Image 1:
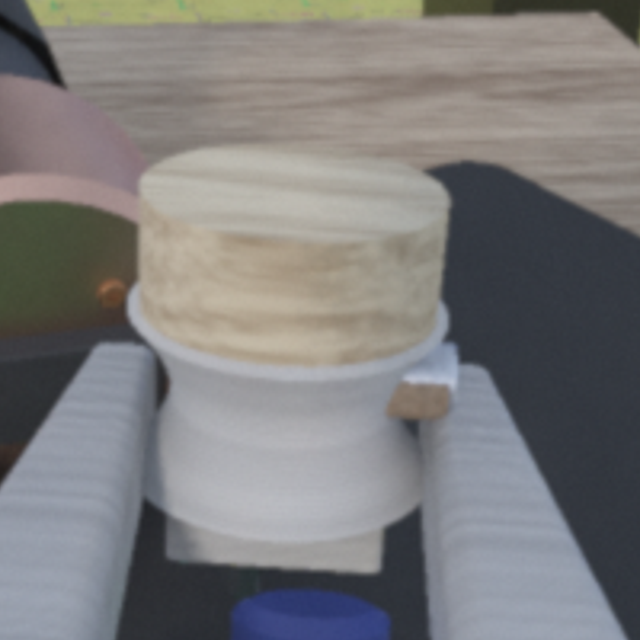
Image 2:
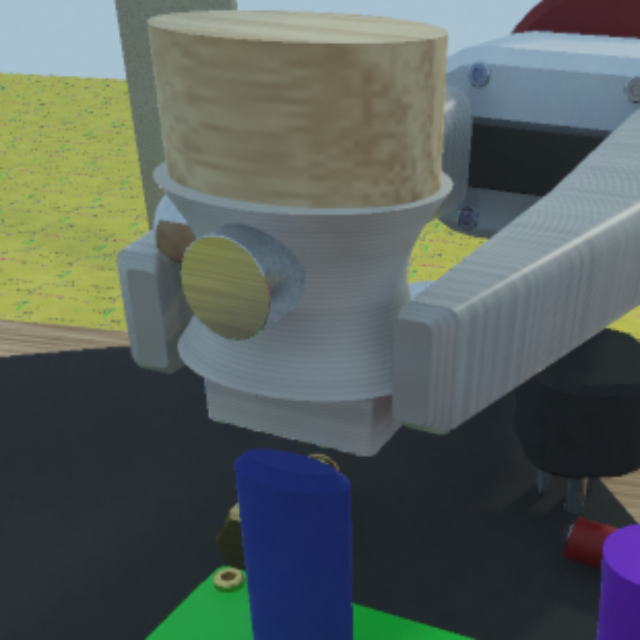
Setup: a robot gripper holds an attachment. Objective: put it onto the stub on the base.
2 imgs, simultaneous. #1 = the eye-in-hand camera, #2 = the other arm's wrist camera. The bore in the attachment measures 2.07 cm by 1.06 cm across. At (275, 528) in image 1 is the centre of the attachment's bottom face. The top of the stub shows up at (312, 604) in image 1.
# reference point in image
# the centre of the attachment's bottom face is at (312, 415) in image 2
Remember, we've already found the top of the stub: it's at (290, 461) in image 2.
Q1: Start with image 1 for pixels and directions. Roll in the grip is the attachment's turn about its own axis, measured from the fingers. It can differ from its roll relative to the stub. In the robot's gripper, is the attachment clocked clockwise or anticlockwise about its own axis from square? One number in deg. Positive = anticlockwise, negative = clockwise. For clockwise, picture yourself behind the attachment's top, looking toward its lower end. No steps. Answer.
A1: 0
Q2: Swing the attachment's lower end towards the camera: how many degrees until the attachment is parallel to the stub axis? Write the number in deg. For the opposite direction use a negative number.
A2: 0
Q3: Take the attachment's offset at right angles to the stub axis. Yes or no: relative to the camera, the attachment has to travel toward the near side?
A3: Yes
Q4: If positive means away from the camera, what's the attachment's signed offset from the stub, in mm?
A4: +1.9 mm
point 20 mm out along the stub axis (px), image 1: (322, 467)
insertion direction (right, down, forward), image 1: [-0.04, 0.90, 0.44]
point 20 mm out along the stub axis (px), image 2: (282, 328)
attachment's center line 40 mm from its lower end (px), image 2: (297, 75)
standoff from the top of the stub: 9.4 mm
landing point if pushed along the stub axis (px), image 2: (314, 475)
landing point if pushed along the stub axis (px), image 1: (271, 590)
